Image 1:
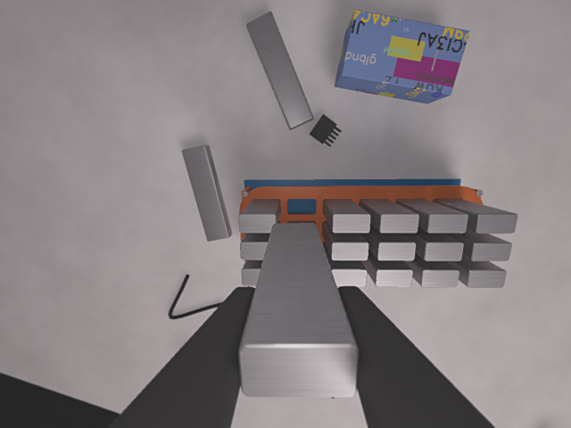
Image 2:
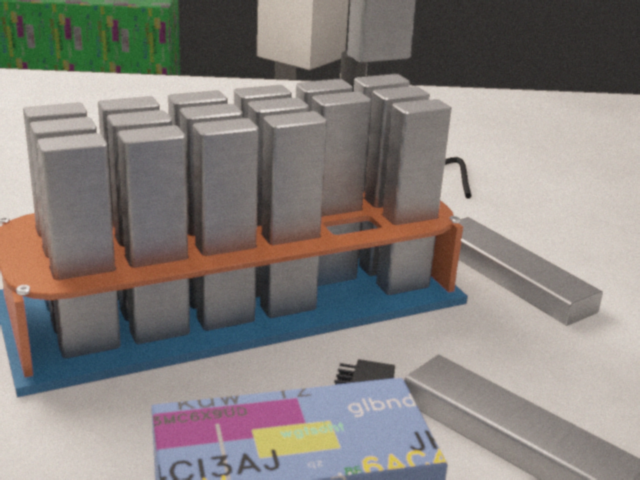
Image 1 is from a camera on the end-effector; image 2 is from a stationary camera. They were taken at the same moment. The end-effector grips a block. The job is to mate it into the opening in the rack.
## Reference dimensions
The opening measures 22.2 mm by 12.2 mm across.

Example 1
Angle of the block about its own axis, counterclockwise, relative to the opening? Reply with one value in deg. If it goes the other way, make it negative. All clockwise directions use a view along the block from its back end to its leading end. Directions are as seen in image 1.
1
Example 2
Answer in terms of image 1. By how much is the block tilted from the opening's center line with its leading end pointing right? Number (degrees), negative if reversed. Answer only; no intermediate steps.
0
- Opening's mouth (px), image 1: (301, 206)
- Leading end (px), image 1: (294, 234)
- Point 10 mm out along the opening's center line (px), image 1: (302, 209)
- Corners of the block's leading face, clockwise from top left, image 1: (272, 223), (316, 222), (316, 245), (272, 245)
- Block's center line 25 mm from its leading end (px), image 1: (294, 253)
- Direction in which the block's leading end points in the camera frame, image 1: [0.02, -0.23, 0.97]
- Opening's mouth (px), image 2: (352, 225)
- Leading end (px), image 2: (378, 56)
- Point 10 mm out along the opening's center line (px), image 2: (354, 202)
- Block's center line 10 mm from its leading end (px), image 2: (380, 29)
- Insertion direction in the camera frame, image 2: [-0.05, 0.88, 0.46]
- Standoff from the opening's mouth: 69.2 mm
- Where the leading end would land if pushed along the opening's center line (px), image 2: (365, 223)
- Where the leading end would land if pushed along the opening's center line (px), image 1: (294, 206)
